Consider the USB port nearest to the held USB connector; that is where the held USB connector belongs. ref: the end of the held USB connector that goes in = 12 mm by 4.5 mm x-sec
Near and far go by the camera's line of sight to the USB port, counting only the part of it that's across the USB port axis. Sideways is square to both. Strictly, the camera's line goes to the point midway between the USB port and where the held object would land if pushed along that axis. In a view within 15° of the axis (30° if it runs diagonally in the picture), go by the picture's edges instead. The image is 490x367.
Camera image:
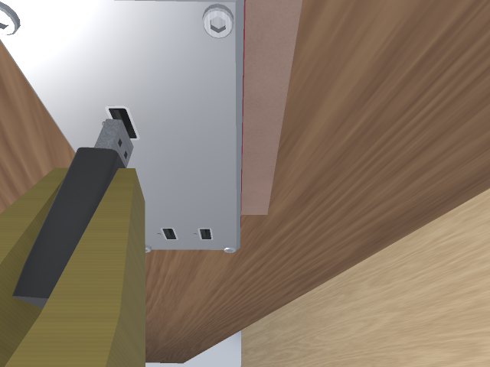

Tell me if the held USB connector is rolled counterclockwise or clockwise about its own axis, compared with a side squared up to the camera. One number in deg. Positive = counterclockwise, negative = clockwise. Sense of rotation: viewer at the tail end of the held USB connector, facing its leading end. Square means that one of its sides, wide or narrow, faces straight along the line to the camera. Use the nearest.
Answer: +29

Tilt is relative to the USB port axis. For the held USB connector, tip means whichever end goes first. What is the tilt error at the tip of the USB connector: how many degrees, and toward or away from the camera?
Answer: 3° toward the camera

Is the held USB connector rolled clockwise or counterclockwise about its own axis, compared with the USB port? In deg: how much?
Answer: 0 deg

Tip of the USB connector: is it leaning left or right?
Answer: Right.

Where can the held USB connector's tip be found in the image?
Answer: (120, 133)

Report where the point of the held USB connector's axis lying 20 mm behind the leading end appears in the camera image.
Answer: (98, 191)

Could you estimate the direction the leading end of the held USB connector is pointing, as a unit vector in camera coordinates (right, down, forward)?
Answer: [0.07, -0.84, 0.55]

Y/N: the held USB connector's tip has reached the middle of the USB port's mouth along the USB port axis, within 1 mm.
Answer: No

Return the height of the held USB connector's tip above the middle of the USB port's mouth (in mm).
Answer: 4

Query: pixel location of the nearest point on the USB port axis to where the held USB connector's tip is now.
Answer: (120, 133)

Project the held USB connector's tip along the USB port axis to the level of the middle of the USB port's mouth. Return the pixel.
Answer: (123, 124)

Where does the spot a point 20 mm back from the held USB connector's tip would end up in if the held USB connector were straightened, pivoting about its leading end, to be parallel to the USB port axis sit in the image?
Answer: (103, 191)
